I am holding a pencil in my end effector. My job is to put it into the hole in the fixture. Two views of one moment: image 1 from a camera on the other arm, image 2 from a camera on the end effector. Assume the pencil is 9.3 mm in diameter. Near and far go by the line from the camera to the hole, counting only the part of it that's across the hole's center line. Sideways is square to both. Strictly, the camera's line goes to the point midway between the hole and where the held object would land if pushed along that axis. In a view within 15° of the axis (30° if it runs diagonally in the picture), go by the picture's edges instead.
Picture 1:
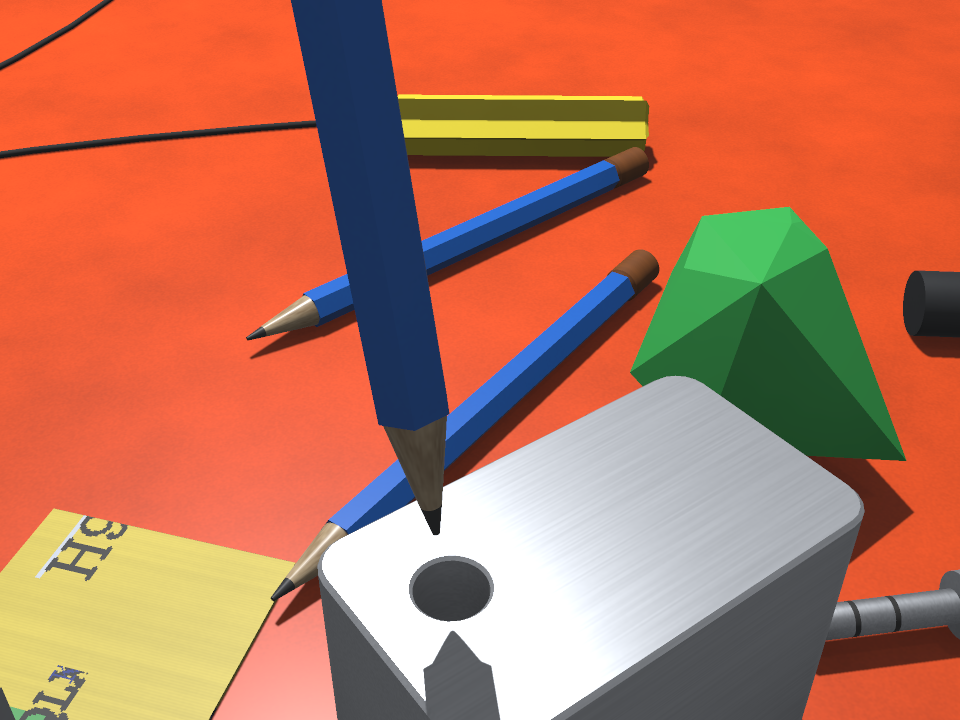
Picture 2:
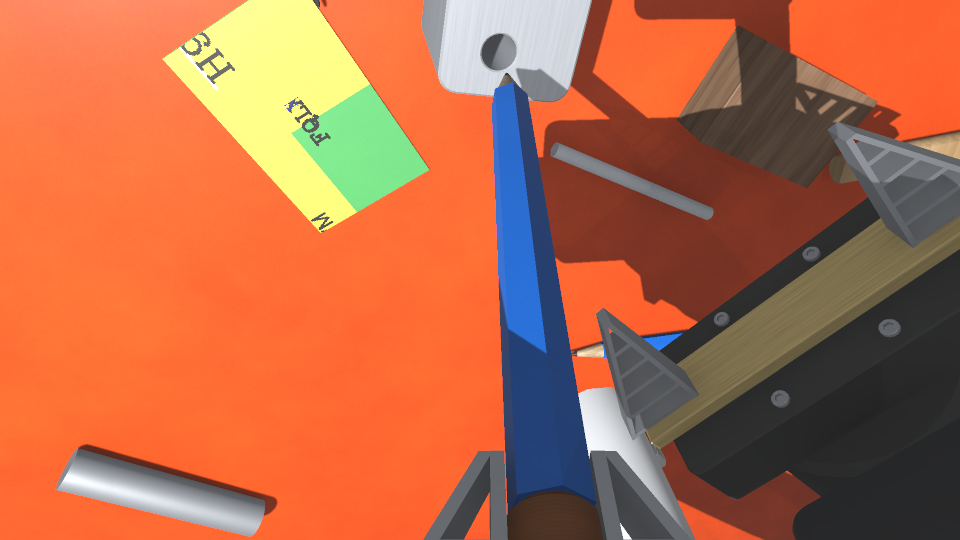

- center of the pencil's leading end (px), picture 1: (436, 533)
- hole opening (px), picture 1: (451, 587)
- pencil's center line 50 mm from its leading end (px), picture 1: (364, 144)
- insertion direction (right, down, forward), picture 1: [0.00, 0.79, 0.61]
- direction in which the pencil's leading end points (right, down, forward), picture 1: [0.12, 0.85, 0.51]
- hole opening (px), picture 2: (499, 53)
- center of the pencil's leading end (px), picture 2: (506, 74)
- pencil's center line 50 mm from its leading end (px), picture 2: (515, 159)
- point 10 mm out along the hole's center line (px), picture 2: (506, 64)
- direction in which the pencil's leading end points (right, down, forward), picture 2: [0.00, -0.61, 0.80]
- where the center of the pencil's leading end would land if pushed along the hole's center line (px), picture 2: (498, 60)
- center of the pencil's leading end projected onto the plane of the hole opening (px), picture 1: (438, 595)
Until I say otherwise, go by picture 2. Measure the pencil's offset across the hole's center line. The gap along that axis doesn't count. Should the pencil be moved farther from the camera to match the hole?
No
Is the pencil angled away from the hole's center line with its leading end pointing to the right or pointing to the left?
right
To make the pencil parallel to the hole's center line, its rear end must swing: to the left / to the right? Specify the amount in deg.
right, 8 degrees
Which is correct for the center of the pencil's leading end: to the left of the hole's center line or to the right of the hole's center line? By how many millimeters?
left, 1.3 mm
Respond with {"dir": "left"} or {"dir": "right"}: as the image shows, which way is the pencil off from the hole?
{"dir": "left"}
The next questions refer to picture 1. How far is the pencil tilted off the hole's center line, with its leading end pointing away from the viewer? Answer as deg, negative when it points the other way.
-7
